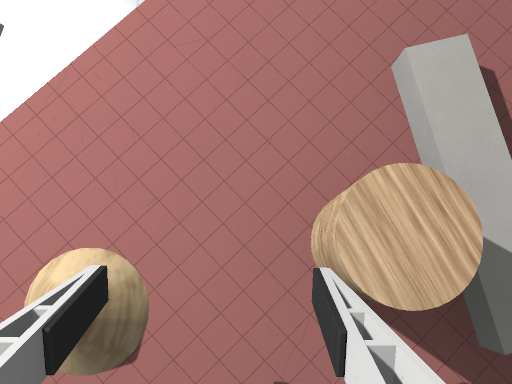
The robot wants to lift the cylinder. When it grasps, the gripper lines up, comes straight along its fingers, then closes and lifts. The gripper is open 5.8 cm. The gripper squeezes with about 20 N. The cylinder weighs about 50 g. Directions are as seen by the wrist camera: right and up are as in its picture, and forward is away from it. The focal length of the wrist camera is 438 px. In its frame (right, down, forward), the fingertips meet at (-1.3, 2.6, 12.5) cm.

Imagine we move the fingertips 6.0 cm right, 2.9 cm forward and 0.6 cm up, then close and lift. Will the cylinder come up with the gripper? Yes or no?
Yes

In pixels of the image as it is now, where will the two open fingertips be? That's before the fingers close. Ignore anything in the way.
(308, 247) and (473, 249)

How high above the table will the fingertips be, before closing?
3.2 cm

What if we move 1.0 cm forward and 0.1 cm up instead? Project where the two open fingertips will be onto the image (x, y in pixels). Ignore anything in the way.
(119, 271) and (307, 273)
